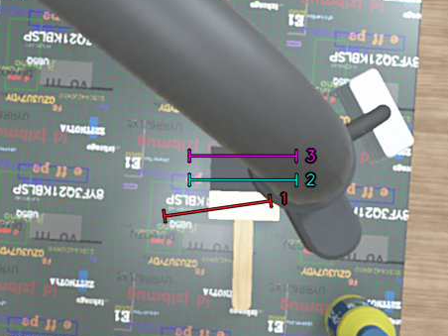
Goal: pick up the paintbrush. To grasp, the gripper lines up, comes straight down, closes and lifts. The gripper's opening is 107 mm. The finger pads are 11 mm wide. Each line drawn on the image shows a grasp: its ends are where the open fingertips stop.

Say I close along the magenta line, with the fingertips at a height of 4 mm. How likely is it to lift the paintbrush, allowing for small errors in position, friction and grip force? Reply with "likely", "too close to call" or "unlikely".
likely
